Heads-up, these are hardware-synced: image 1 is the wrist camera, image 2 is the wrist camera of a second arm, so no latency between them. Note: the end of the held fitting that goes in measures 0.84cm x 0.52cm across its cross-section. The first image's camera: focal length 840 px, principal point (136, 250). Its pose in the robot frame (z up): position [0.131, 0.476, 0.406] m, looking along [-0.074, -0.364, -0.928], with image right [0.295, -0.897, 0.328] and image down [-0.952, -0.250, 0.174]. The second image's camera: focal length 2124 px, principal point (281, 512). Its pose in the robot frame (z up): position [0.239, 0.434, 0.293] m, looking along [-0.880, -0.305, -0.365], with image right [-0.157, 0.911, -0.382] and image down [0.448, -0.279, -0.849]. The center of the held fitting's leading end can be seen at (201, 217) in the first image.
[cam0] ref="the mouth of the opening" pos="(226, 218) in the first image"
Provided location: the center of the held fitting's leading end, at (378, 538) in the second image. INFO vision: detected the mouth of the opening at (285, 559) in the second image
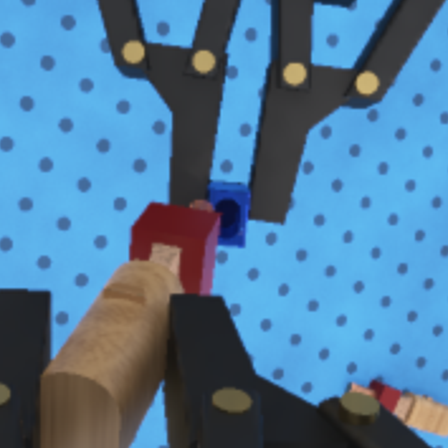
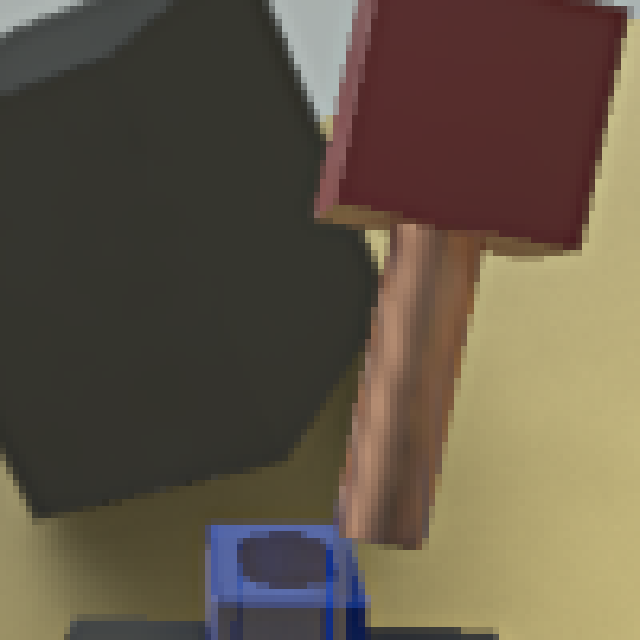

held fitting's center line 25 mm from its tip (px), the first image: (172, 266)
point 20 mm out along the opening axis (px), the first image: (228, 231)
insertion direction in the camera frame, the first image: [0.09, -0.16, 0.98]
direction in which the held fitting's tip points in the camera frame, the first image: [0.28, -0.40, 0.87]
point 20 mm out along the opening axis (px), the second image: (296, 226)
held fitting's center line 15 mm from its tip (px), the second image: (427, 287)
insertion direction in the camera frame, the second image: [-0.03, 0.93, 0.36]
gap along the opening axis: 1.3 mm
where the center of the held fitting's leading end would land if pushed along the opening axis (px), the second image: (376, 559)
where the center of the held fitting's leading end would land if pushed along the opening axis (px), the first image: (201, 216)
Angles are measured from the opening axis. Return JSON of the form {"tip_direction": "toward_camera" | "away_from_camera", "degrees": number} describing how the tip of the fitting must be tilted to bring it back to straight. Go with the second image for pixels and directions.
{"tip_direction": "away_from_camera", "degrees": 17}
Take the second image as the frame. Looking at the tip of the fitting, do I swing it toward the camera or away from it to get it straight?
Away
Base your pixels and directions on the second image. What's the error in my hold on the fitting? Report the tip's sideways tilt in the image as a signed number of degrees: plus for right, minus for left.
-9°
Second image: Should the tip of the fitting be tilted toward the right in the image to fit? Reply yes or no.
yes
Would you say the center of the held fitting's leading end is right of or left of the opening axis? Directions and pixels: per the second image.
right
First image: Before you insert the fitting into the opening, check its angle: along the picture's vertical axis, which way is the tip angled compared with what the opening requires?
Up
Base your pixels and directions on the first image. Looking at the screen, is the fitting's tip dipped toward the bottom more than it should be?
No
